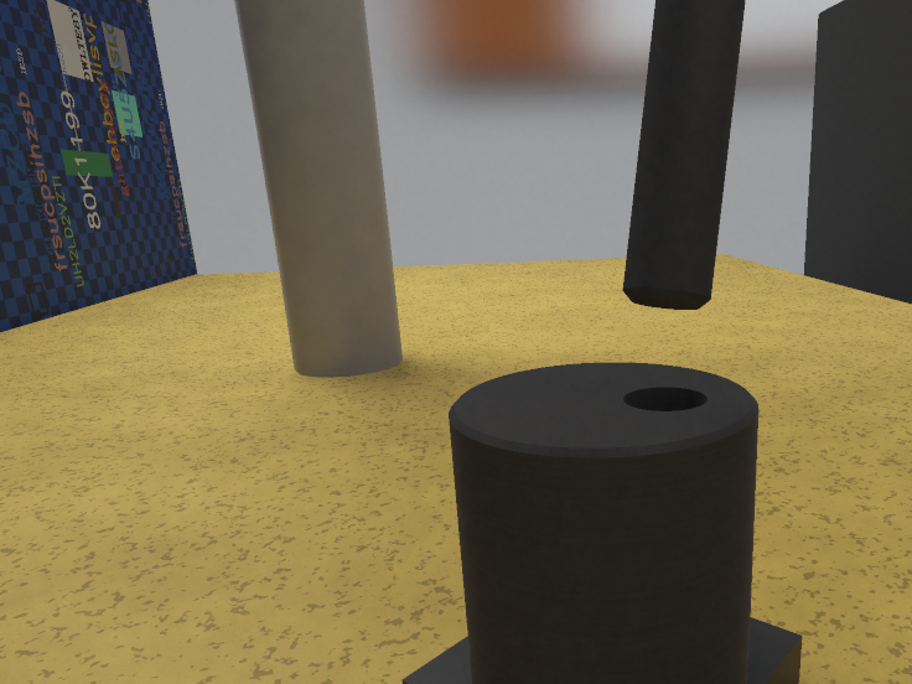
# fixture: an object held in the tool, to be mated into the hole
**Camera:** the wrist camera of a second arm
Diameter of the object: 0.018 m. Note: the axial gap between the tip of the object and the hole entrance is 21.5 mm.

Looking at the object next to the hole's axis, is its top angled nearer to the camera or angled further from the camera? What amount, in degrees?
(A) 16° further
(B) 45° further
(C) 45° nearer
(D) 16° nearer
A
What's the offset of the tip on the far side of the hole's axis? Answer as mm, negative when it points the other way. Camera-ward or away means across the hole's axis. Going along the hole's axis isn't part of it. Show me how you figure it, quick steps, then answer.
Tip at (665, 304), hole at (665, 398)
Gap along the axis ≈ 21.5 mm
Pushed straight in, it lands at (665, 405)
Its miss has a component of 7.3 px nearer to the camera
Scale that way ≈ 1.35 px/mm
Offset = 7.3 / 1.35 = 5.4 mm
Answer: -5.4
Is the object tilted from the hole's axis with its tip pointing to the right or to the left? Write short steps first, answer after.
Tip at (665, 304)
50 mm back along its center line: (693, 58)
If it were straight, that would be at (665, 33)
The difference has a component of 29.2 px to the right
At about 5.22 px/mm, that's 29.2 / 5.22 = 5.6 mm
Its top leans asin(5.6 / 50) = 6° that way, so its tip points to the left
Answer: left
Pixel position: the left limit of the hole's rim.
(623, 398)
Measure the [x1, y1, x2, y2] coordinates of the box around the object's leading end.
[631, 299, 699, 310]
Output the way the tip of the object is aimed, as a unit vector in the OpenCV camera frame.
[-0.11, 0.99, 0.02]
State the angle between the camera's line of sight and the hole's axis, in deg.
73
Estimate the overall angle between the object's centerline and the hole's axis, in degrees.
17
